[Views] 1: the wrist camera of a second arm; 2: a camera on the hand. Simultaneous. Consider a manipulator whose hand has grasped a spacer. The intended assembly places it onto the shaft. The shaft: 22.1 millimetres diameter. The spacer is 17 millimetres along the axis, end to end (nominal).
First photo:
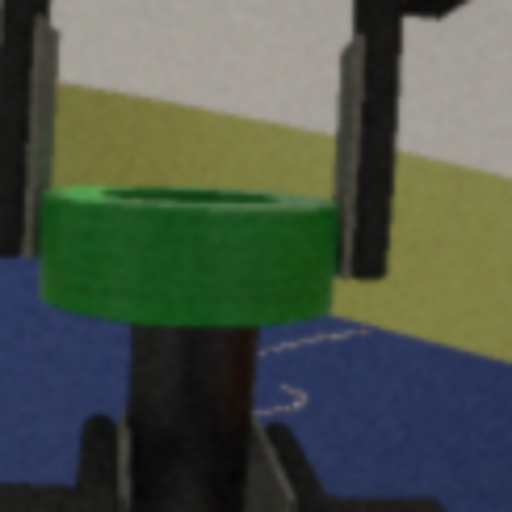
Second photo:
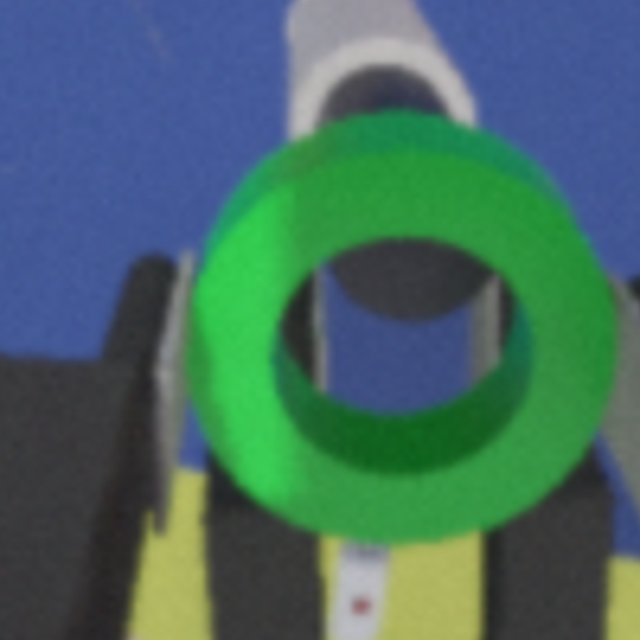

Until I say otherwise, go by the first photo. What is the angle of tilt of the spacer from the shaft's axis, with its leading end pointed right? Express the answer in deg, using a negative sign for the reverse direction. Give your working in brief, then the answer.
Leading end at (186, 298)
10 mm back along its center line: (188, 236)
If it were straight, that would be at (190, 236)
The difference has a component of 1.5 px left
At about 6.2 px/mm, that's 1.5 / 6.2 = 0.2 mm
Its rear end leans asin(0.2 / 10) = 1° that way, so its leading end points right
Answer: 1
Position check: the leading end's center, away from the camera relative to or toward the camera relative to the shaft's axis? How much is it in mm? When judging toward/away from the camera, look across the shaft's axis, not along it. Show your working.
The first photo: leading end at (186, 298), shaft at (196, 311)
The second photo: leading end at (396, 304), shaft at (414, 236)
Let g be the gap along the axis, d the offset away from the first photo's camera, and s the offset to the right in the first photo
s ≈ -1.9 mm
In the first photo it looks 2.0 mm out along the axis: 0.99 g + 0.14 d = 2.0
In the second photo it looks 7.2 mm out along the axis: 0.3 g - 0.9 d + 0.32 s = 7.2
Solving: g = 3.1 mm, d = -7.6 mm
Answer: toward, 7.6 mm
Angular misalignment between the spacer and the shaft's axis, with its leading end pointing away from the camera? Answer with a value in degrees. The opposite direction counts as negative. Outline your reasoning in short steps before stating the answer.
If it were straight, the spacer would be seen about 83° from end-on
It's seen about 80° from end-on
Its rear end leans 83 - 80 = 3° toward the camera, so its leading end points away from the camera
Answer: 3
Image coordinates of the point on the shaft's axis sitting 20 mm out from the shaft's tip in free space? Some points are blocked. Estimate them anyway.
(204, 193)
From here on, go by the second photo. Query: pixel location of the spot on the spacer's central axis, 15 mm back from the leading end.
(402, 354)
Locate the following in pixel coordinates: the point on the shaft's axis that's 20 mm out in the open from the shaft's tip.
(429, 289)
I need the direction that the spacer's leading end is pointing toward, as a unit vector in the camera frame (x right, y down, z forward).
[0.01, -0.26, 0.97]
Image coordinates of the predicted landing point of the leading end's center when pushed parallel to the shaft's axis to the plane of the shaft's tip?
(394, 295)
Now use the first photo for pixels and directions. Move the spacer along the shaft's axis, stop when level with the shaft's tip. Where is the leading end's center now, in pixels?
(185, 317)
